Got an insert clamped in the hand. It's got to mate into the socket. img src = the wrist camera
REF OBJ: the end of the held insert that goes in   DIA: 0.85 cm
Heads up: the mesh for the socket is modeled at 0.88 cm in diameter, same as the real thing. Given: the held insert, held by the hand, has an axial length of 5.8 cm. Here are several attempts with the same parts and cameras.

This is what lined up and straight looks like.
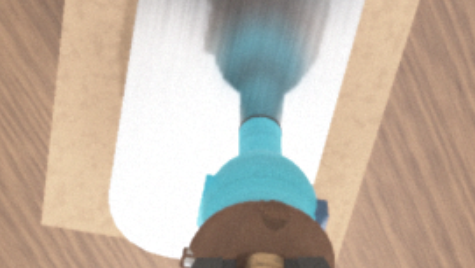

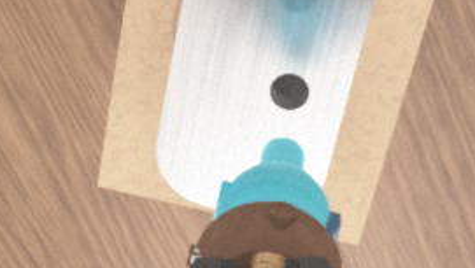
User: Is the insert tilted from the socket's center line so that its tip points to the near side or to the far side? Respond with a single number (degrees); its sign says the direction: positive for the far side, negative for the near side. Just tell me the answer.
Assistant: 0

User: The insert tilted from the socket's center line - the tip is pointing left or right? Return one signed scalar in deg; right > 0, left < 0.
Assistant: 0
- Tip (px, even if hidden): [283, 155]
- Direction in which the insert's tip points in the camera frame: [0.08, -0.44, 0.90]
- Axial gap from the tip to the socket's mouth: 27 mm

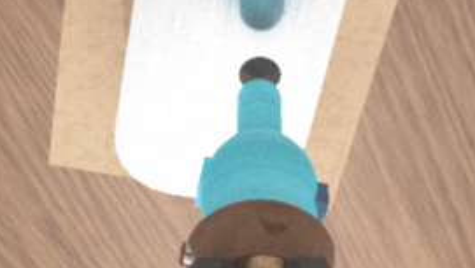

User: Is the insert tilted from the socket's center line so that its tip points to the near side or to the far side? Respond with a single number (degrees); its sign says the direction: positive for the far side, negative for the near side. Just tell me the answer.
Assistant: -8

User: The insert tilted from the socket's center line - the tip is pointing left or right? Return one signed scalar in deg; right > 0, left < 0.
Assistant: 0
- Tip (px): [259, 96]
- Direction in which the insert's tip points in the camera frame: [-0.01, -0.68, 0.73]
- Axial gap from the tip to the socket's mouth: 13 mm
